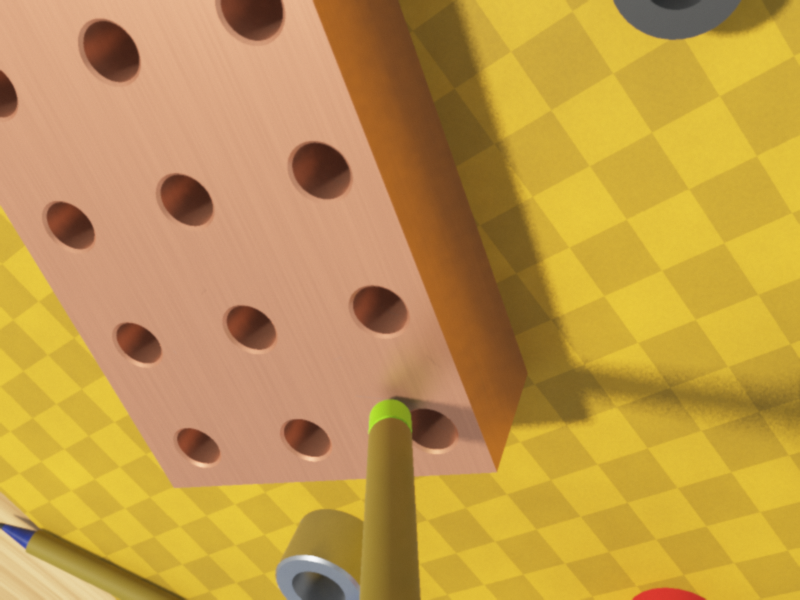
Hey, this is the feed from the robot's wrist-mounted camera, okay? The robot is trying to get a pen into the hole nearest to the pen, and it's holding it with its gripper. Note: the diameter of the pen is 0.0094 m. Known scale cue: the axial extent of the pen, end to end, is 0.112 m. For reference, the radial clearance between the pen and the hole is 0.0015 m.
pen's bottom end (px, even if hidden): [390, 417]
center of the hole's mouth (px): [429, 431]
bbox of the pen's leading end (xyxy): [374, 401, 406, 432]
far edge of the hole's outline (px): [421, 448]
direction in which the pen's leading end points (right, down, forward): [-0.01, -0.28, 0.96]
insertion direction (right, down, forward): [0.30, -0.55, 0.78]
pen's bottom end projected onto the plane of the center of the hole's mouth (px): [394, 408]
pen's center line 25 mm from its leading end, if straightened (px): [352, 496]
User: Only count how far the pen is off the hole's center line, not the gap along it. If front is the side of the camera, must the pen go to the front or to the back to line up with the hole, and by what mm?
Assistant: To the back, 2.1 mm.
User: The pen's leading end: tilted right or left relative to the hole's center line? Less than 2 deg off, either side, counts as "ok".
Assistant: left
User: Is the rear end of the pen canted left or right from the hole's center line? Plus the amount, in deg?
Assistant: 10.5 deg right
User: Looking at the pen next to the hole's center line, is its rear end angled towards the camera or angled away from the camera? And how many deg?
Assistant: 24.0 deg towards
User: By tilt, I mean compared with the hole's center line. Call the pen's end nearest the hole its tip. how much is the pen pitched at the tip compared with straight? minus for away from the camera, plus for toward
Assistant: -24.0°
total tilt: 26.1 deg
